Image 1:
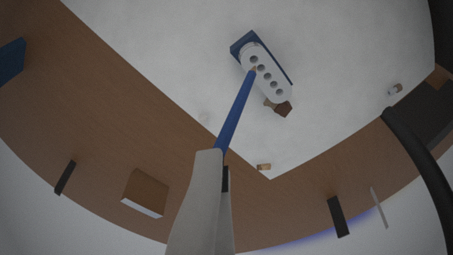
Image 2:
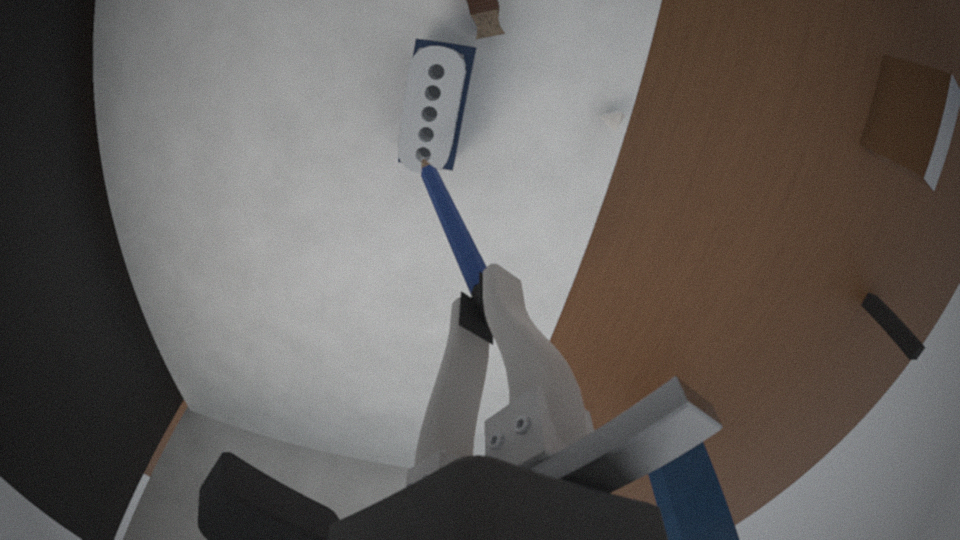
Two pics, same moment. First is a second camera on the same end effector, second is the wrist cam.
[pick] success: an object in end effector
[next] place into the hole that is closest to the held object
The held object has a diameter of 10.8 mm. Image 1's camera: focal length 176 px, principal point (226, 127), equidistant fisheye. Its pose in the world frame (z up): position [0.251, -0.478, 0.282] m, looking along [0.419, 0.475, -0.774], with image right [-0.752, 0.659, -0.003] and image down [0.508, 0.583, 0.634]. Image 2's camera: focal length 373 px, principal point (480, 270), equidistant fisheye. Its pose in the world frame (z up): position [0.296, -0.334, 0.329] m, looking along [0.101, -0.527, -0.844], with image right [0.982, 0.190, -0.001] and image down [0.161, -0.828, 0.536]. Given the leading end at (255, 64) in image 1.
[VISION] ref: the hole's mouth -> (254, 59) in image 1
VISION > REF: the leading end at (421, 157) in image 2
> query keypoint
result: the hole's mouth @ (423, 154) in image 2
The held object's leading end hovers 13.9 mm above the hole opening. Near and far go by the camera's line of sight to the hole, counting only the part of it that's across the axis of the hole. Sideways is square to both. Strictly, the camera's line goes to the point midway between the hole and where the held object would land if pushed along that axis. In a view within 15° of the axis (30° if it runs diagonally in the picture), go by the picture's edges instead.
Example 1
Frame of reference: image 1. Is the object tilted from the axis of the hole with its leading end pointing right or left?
Right
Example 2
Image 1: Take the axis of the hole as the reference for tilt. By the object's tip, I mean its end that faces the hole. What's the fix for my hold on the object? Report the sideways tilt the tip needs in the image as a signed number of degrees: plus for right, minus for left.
-20°
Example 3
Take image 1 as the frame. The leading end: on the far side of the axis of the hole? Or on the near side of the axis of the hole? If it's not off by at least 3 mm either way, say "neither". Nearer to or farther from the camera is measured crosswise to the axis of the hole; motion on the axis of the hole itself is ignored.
neither
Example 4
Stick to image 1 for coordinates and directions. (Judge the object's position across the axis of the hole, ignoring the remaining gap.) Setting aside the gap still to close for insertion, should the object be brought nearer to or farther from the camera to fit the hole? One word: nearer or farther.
nearer
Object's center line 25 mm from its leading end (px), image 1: (251, 74)
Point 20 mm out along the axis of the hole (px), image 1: (256, 64)
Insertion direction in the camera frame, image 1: [0.00, -0.63, 0.77]
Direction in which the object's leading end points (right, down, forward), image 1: [0.31, -0.71, 0.63]
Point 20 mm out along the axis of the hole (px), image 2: (418, 162)
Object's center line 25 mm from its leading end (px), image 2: (429, 173)
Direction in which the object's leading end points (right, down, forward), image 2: [-0.31, -0.63, 0.71]
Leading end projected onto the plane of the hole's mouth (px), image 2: (424, 152)
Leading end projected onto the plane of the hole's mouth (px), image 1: (254, 61)
